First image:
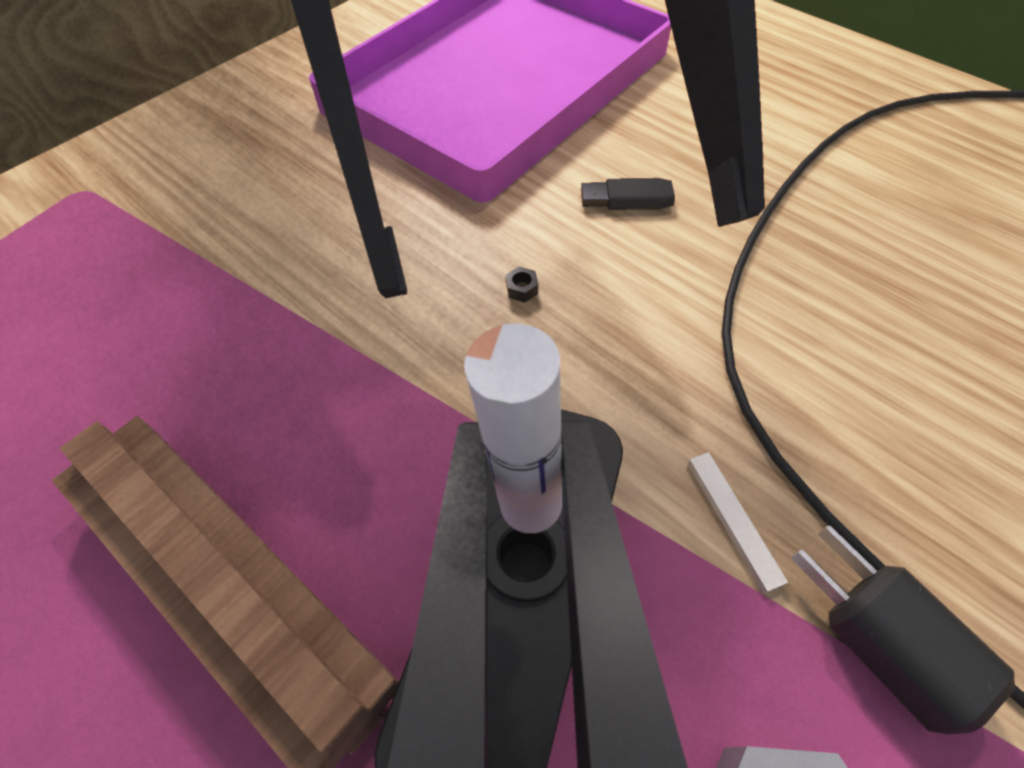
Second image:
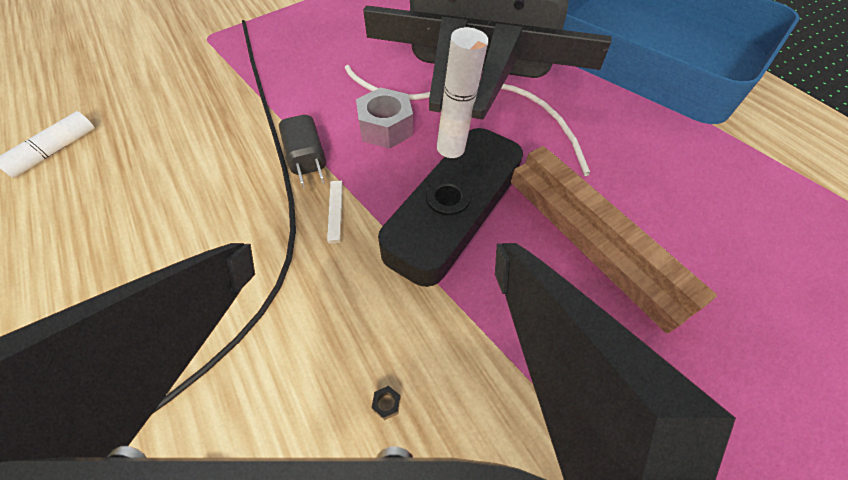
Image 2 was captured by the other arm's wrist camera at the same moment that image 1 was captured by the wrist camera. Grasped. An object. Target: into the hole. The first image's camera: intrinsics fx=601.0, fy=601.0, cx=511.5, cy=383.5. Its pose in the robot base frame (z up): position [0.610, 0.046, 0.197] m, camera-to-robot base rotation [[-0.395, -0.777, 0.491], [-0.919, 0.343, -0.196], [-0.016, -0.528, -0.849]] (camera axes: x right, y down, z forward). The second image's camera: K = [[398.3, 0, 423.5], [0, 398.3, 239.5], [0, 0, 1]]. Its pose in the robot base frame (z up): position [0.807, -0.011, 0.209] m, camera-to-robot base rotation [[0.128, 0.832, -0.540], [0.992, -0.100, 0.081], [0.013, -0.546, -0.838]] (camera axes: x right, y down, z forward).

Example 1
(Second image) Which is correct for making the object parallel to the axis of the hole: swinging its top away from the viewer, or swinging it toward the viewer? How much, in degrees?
0.8 degrees away
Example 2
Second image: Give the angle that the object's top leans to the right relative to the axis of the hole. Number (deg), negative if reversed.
3.3
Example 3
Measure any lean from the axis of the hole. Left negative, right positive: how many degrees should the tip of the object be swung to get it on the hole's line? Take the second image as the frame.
3.3°
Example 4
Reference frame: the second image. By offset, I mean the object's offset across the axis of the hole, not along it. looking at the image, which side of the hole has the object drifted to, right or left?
left
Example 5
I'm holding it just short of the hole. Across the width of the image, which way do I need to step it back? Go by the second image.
To the right.
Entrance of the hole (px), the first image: (525, 551)
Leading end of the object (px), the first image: (531, 502)
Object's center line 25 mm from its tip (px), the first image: (524, 457)
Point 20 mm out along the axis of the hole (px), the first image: (526, 529)
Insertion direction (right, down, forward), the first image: [0.02, 0.53, 0.85]
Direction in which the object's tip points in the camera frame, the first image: [0.08, 0.53, 0.84]
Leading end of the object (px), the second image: (450, 147)
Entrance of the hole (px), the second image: (448, 194)
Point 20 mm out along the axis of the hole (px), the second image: (450, 171)
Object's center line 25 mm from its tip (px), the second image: (457, 108)
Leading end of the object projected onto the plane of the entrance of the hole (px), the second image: (446, 194)
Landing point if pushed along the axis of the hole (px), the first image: (529, 550)
